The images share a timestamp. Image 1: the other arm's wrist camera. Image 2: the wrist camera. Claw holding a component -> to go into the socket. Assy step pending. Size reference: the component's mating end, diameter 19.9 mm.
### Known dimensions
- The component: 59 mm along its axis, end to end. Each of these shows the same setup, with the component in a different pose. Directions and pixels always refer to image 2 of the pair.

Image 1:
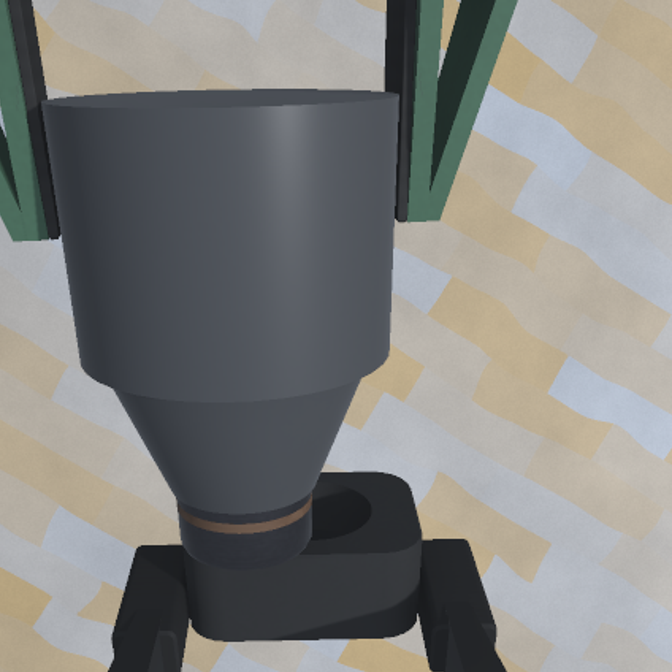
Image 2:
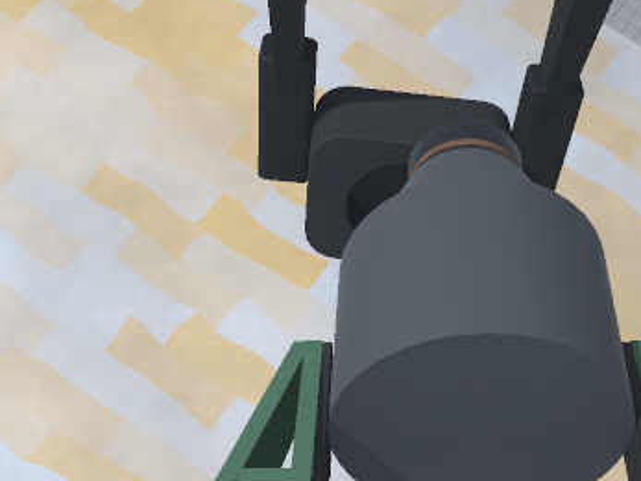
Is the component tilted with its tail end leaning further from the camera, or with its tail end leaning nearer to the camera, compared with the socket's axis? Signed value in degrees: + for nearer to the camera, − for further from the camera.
-1.5
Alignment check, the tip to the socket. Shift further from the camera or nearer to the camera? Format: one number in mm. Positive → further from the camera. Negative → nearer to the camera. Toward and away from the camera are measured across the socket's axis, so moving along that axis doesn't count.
10.9
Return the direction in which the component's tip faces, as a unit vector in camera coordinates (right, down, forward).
[0.01, -0.78, 0.63]

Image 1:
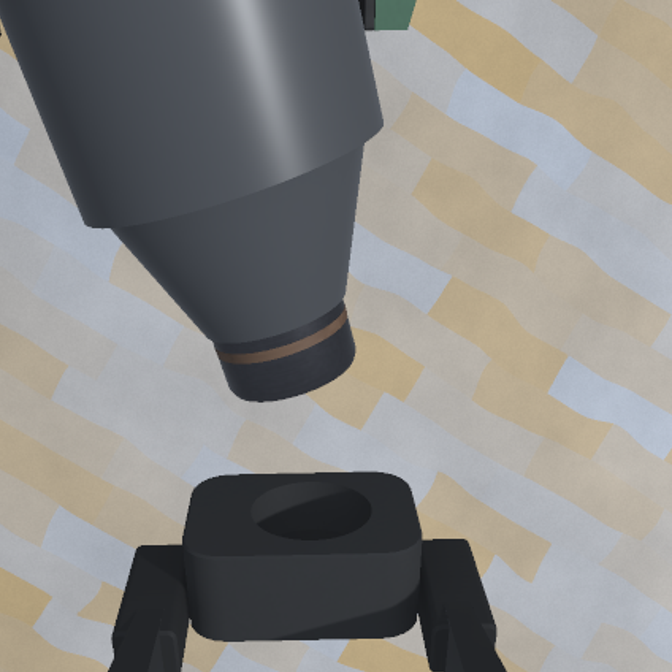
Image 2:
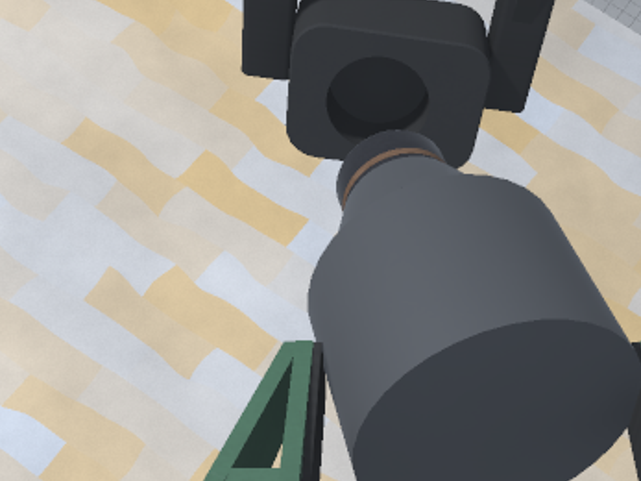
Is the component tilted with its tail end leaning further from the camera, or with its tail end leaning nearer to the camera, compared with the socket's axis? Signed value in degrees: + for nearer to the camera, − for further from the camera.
0.0
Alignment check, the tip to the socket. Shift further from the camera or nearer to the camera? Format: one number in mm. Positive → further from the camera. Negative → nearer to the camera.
0.5
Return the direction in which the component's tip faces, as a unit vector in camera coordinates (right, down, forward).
[-0.26, -0.73, 0.63]

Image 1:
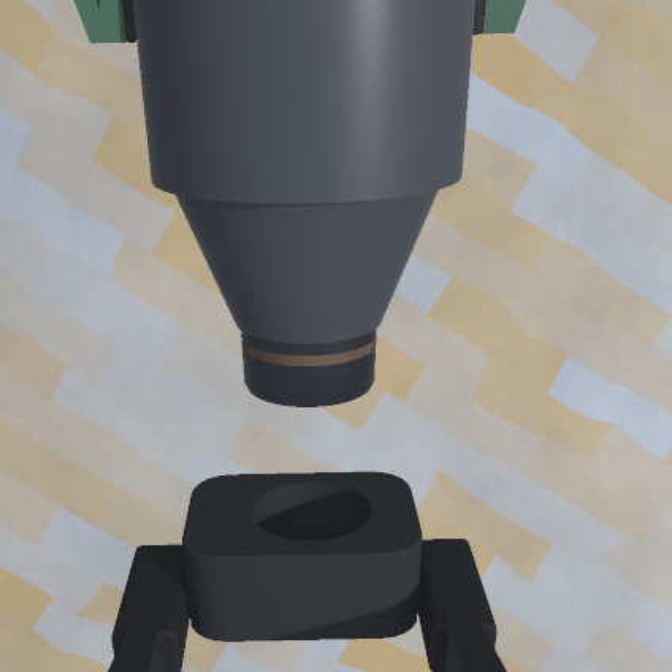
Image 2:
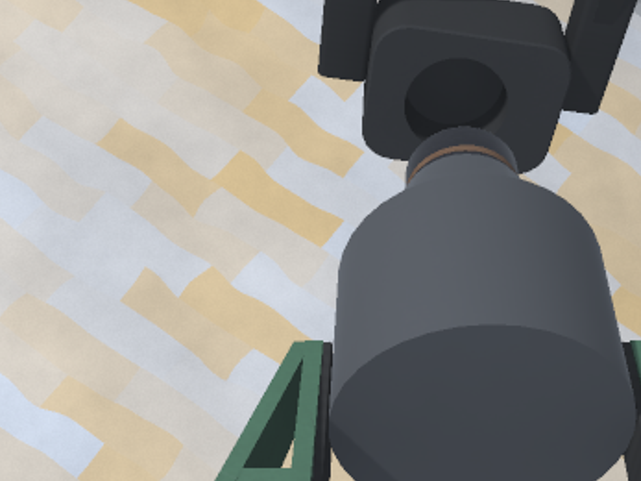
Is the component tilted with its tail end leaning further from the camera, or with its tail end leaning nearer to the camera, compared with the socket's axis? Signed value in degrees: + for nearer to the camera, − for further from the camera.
0.0
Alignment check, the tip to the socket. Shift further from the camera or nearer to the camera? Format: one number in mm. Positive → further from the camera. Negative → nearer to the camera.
0.0
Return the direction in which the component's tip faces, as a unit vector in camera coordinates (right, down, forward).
[0.00, -0.75, 0.66]

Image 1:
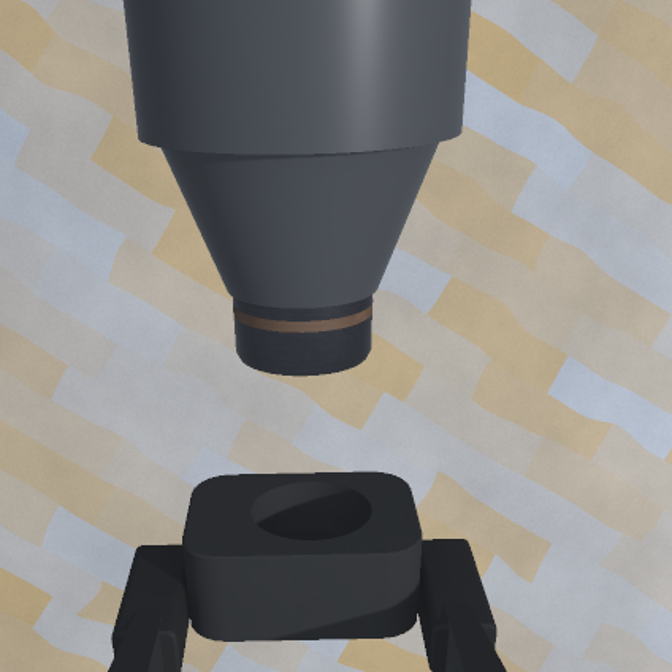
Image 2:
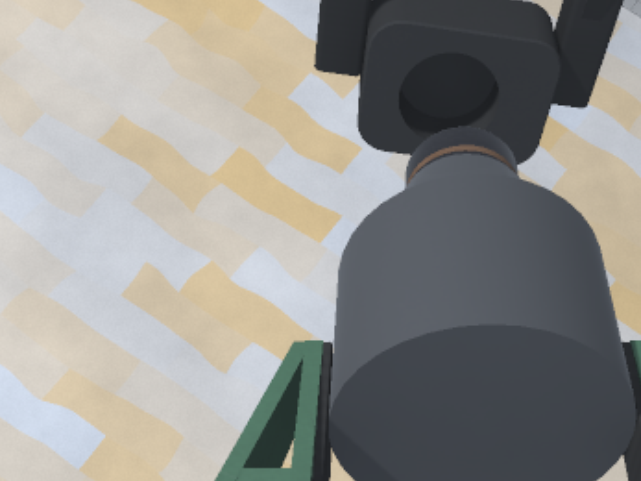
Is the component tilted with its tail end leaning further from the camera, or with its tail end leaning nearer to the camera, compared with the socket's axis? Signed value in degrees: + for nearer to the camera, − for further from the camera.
0.0
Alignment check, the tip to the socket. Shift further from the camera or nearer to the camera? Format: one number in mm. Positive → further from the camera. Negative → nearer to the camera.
1.7
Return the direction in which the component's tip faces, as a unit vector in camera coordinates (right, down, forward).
[0.00, -0.75, 0.66]

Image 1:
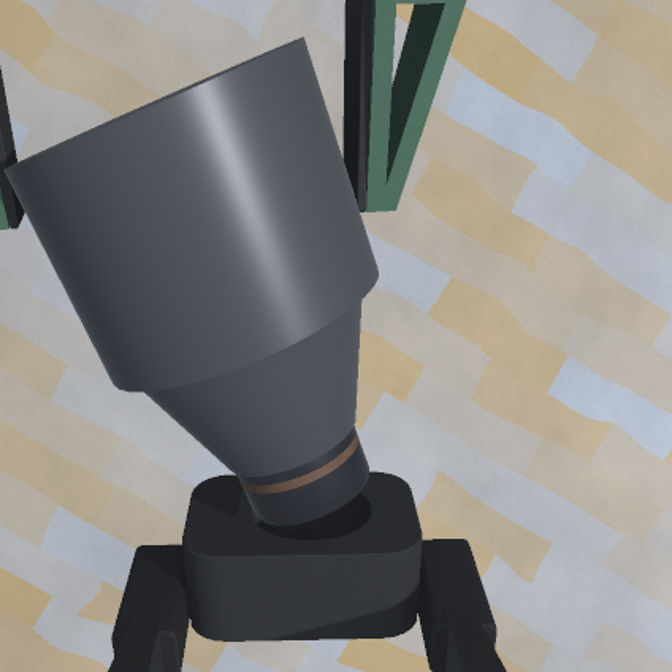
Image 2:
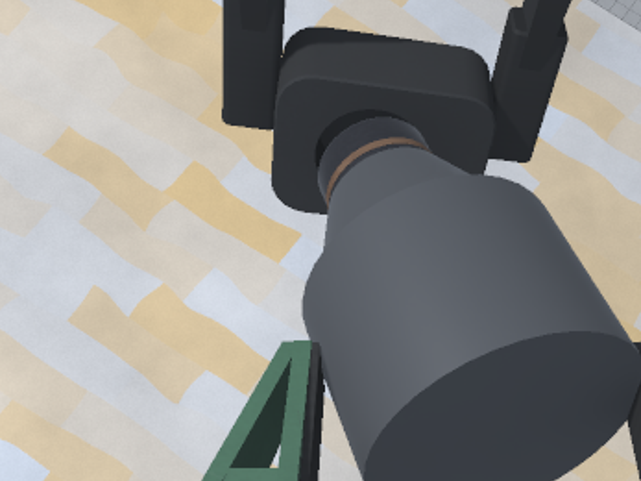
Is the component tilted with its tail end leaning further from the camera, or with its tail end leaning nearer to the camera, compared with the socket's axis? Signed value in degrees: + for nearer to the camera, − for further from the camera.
-3.0
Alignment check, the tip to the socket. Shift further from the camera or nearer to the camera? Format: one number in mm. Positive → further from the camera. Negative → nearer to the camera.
2.2
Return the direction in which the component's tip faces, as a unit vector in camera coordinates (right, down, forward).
[-0.33, -0.77, 0.55]
